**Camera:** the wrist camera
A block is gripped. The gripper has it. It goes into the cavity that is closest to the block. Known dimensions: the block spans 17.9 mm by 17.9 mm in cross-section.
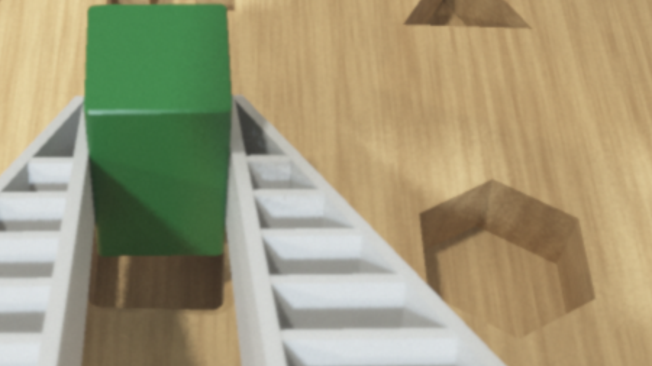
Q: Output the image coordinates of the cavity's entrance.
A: (158, 244)
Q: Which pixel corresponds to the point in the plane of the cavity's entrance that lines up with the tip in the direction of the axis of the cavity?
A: (160, 230)
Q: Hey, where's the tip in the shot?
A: (160, 204)
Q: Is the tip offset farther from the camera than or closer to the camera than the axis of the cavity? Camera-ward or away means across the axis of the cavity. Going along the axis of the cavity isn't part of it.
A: farther
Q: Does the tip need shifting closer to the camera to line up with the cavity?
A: yes
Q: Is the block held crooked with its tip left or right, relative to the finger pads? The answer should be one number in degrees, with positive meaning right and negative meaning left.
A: 0.4
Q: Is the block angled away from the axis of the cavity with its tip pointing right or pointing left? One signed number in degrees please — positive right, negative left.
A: 0.3
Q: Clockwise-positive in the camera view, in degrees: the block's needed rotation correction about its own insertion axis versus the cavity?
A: 2.9°
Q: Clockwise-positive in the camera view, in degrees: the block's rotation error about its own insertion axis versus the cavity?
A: -2.9°
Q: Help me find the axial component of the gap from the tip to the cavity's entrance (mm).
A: 7
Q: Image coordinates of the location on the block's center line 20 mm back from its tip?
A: (158, 119)
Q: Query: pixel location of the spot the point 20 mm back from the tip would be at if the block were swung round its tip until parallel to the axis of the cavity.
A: (159, 117)
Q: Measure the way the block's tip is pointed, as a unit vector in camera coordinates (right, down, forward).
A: [-0.01, 0.62, 0.79]
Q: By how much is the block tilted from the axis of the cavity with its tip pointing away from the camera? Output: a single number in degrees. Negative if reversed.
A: 0.9
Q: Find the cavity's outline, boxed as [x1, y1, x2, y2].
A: [85, 187, 225, 305]
